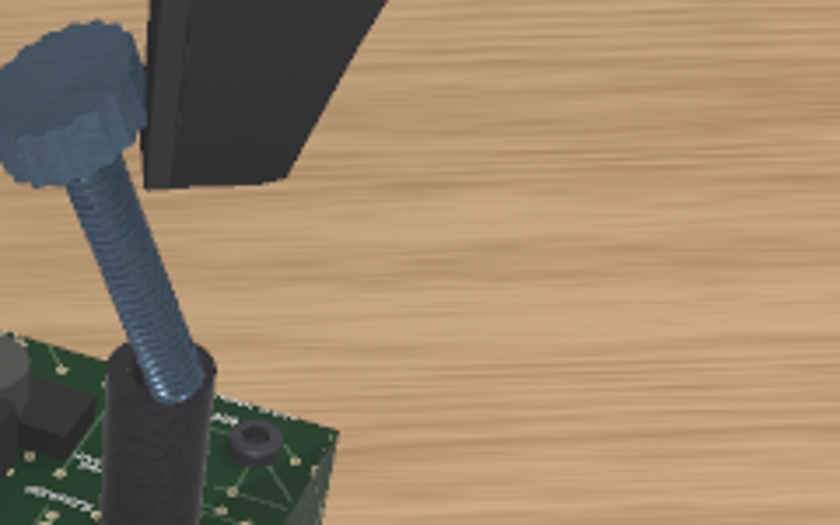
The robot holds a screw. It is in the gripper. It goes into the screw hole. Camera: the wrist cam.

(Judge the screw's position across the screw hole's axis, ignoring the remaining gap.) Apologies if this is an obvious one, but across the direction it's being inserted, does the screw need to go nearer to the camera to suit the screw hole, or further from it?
further

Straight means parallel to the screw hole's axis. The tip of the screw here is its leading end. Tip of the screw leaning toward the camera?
No

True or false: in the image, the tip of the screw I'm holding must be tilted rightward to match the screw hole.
False

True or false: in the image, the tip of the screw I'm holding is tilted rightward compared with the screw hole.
True

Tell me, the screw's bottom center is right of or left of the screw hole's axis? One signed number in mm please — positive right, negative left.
1.3

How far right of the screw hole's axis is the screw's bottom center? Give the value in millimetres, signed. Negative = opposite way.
1.3

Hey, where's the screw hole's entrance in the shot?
(161, 368)

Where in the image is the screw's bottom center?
(177, 383)

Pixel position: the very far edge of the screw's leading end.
(178, 363)

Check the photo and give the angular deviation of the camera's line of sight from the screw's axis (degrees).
50

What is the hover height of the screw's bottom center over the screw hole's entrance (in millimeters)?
2.2

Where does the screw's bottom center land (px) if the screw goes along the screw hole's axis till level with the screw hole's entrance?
(175, 411)

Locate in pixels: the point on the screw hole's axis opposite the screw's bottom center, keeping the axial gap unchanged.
(163, 341)
